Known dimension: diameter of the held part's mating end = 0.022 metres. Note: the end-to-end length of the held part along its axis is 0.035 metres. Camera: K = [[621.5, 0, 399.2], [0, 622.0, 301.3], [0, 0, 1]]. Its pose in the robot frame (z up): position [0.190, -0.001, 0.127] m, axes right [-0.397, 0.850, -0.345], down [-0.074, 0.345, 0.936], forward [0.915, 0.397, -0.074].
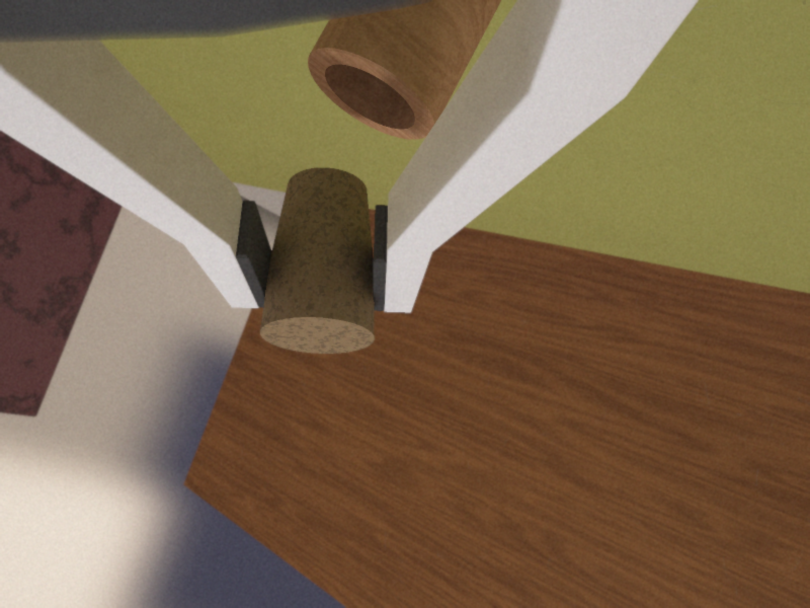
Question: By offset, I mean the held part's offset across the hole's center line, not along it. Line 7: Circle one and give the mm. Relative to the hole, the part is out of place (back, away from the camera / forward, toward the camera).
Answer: Back, away from the camera, 4.8 mm
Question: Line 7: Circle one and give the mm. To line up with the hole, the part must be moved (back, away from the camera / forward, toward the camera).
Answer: Forward, toward the camera, 4.8 mm
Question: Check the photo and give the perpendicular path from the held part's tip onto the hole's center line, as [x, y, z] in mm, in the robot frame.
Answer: [-4.4, -2.4, -0.4]
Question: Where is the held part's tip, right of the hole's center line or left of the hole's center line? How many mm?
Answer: 1.5 mm right
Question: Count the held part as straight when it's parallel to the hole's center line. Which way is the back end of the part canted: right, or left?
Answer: It's canted right.
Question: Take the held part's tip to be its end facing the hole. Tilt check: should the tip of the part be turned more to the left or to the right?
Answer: right
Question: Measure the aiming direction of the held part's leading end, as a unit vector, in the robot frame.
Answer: [0.40, -0.16, -0.90]
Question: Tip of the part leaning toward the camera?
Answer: No
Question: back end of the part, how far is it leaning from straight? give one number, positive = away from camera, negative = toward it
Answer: -20°
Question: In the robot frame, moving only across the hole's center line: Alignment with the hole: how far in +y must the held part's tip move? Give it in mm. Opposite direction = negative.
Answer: -2.4
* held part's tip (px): (327, 190)
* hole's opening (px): (369, 98)
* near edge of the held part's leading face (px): (333, 168)
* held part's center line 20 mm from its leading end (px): (322, 270)
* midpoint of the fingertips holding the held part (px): (323, 284)
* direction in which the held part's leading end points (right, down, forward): [0.01, -0.93, 0.37]
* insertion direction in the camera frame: [0.45, -0.88, 0.14]
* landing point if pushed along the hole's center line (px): (371, 109)
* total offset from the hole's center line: 5.0 mm
